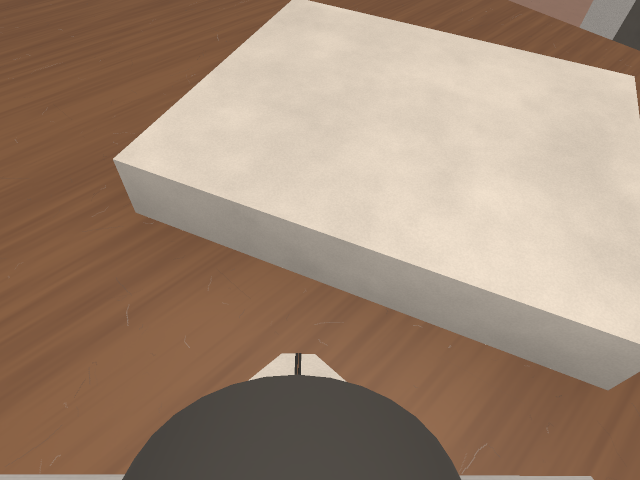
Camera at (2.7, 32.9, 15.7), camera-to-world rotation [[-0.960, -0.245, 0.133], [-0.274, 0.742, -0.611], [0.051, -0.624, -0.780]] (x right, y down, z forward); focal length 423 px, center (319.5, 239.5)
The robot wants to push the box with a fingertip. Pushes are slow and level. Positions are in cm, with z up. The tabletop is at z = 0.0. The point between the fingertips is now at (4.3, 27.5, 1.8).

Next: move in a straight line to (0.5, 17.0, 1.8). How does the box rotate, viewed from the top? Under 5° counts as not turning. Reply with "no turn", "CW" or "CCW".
CCW
